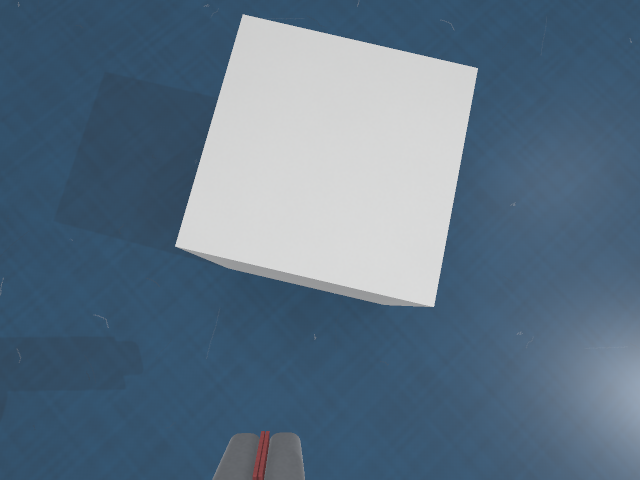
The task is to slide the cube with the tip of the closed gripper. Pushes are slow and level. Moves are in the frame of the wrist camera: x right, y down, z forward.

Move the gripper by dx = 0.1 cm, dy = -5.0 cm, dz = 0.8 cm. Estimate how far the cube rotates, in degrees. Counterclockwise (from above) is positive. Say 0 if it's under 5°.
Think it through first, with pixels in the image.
The push goes from (265, 453) to (273, 235).
In the image, it goes mostly up.
The center of mass is at (327, 188). Projected to the push's height, it's at (332, 162).
The push's line passes left of the center of mass.
Pushing up, left of the center of mass, turns it clockwise.
Answer: -7
